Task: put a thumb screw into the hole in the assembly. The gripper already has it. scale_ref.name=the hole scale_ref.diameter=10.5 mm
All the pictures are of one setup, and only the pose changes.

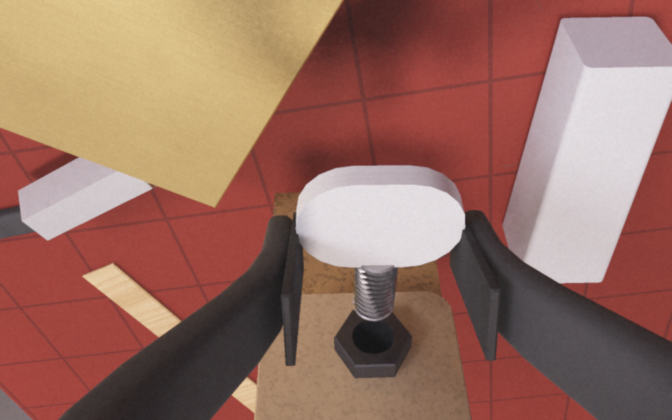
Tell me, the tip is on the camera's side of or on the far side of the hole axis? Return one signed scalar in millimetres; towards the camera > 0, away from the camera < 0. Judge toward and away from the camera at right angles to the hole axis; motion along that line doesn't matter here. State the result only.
-1.4
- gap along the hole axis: 10.8 mm

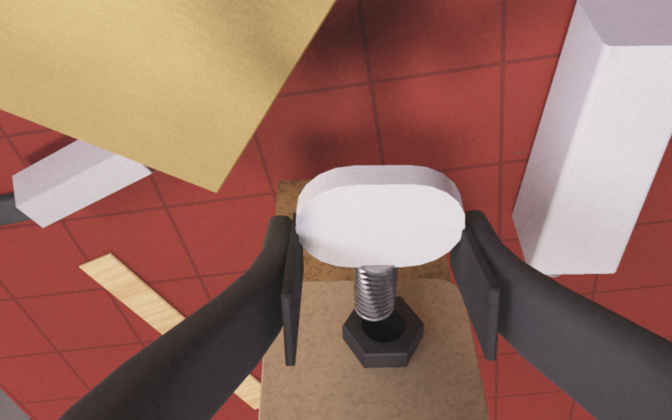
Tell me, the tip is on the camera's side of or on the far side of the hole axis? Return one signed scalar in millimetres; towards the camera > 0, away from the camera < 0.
-3.5
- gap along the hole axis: 2.5 mm

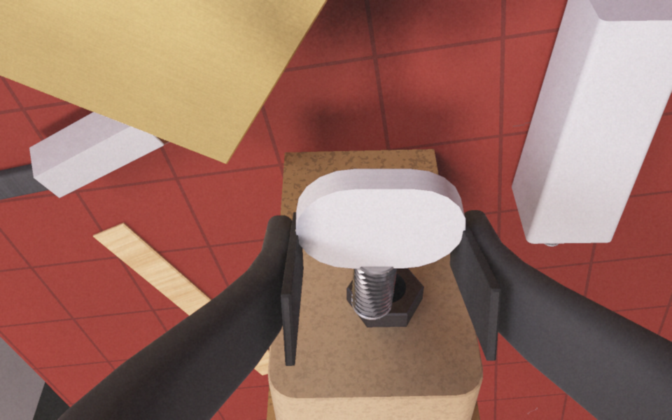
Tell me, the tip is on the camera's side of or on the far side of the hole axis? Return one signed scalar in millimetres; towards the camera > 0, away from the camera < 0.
+8.0
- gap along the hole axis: 3.5 mm

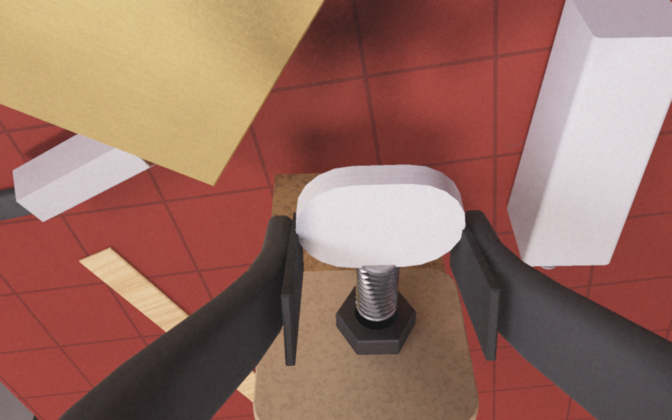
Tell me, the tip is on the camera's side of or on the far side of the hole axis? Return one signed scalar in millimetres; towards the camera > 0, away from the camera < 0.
0.0
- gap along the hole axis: 2.6 mm

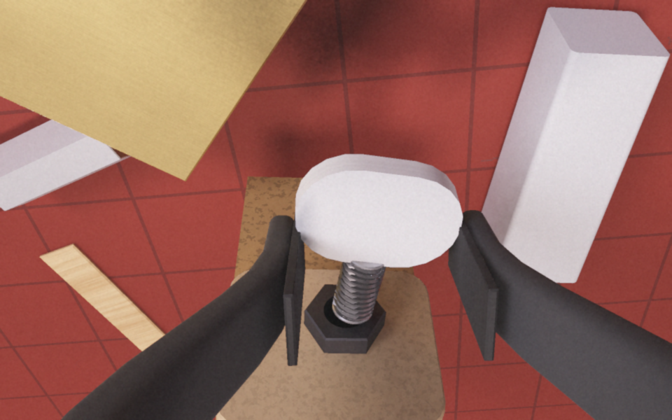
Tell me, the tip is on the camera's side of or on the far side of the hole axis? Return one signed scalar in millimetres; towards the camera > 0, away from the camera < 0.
+0.5
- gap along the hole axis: 1.2 mm

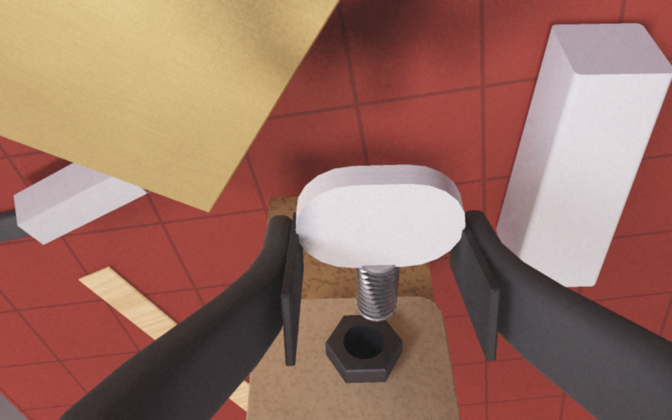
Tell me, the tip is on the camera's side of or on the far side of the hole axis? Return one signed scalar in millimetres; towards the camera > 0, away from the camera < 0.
-1.6
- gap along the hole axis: 12.9 mm

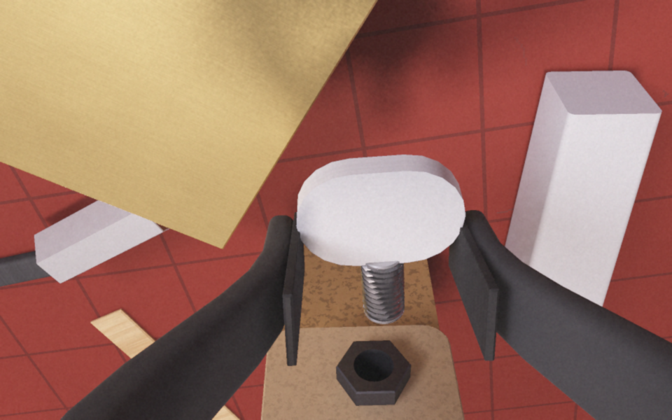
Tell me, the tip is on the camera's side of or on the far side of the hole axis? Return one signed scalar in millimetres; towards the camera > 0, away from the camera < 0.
+1.3
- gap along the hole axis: 22.7 mm

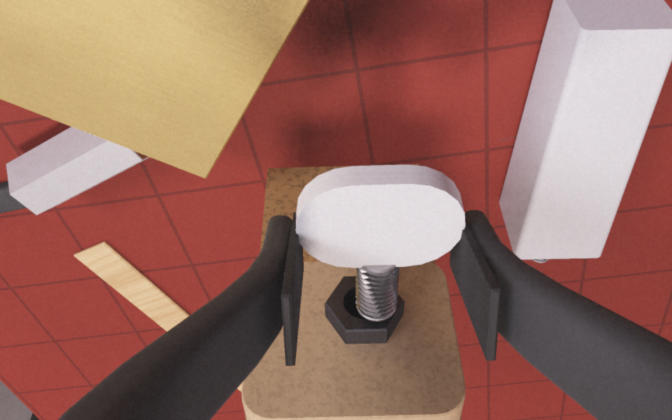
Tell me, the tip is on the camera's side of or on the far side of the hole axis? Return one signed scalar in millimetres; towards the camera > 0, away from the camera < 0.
+2.3
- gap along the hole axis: 1.6 mm
